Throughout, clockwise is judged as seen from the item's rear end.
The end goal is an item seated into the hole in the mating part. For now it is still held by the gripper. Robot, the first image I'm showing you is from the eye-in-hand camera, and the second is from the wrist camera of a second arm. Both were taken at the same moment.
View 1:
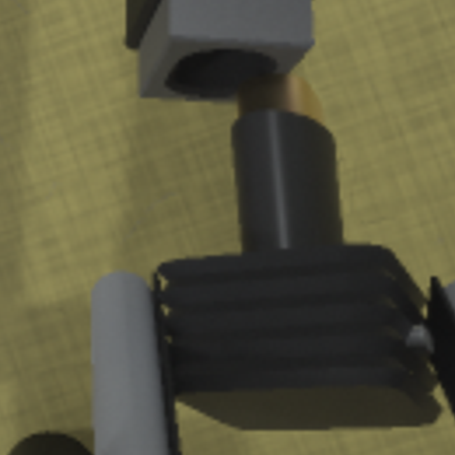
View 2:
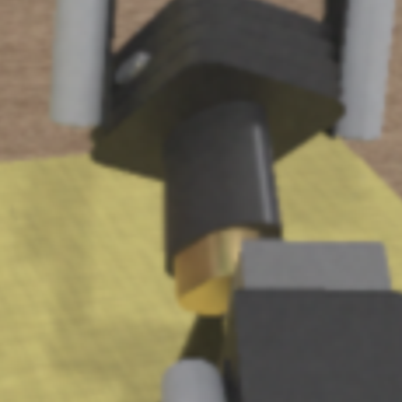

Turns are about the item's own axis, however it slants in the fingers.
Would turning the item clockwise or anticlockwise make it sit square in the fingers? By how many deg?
24° clockwise

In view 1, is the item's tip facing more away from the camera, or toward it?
away

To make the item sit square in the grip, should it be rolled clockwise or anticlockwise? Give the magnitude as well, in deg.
24° clockwise
